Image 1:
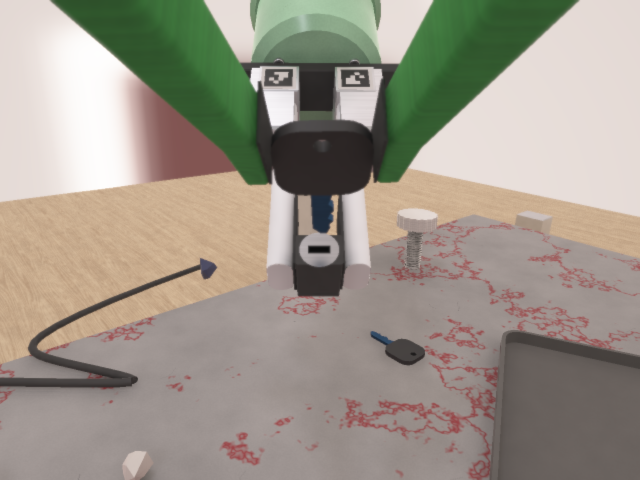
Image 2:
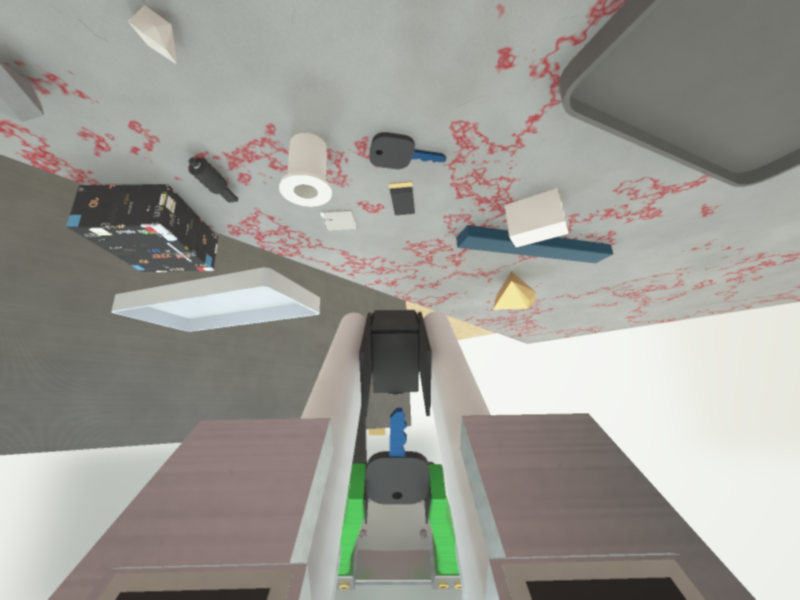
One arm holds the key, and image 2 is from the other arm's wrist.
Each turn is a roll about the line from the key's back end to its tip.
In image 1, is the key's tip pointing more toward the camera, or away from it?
away
